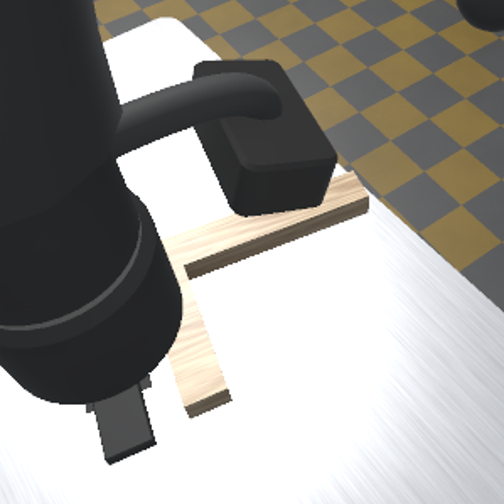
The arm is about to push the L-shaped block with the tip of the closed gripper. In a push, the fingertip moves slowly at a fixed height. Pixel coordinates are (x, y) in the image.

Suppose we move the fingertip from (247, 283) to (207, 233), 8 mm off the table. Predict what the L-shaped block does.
It slides along with almost no turn.

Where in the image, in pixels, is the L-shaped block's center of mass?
(233, 266)

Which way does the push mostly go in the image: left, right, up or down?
up
